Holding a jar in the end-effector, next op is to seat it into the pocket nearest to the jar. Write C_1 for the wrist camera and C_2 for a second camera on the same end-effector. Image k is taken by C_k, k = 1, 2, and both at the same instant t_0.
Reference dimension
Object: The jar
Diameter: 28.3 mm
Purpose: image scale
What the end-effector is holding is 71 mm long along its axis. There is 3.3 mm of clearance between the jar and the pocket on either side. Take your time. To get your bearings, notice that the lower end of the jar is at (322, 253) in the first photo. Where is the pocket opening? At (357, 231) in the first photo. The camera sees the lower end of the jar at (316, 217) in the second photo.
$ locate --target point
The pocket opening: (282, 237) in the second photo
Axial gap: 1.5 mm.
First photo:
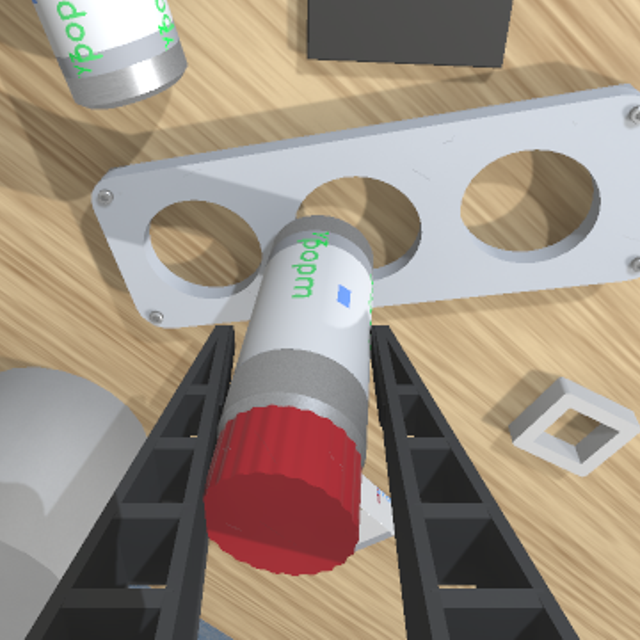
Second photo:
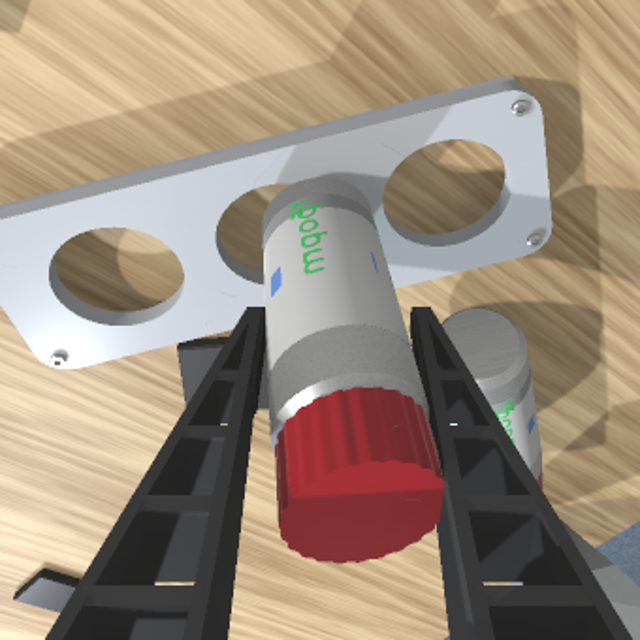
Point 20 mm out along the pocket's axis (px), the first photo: (356, 281)
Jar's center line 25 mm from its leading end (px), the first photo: (311, 319)
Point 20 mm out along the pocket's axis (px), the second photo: (283, 294)
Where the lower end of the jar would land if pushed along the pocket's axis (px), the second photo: (316, 213)
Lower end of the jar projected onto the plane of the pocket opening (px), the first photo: (323, 250)
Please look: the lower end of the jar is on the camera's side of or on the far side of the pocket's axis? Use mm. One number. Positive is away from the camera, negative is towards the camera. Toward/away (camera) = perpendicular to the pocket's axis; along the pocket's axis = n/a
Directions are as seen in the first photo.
7.3
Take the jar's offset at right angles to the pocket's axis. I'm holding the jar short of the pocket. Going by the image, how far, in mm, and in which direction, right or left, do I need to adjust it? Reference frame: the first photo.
9.1 mm, right
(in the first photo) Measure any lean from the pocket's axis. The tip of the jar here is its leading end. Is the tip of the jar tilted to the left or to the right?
The tip is tilted to the right.
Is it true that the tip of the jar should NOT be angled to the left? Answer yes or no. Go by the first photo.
no
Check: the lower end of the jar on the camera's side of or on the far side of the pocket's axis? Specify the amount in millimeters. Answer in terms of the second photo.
6.9 mm to the camera's side
